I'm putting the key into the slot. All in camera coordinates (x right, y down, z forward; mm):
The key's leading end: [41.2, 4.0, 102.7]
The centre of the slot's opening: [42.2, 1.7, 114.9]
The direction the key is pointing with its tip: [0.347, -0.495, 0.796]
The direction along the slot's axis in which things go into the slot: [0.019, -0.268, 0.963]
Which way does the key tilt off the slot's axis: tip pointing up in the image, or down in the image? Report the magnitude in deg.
up, 15°
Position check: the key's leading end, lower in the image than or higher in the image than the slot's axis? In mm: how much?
higher, 1.0 mm
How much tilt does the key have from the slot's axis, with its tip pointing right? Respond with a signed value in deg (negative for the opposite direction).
19
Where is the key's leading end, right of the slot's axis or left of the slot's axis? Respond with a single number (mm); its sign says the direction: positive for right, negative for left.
-0.7
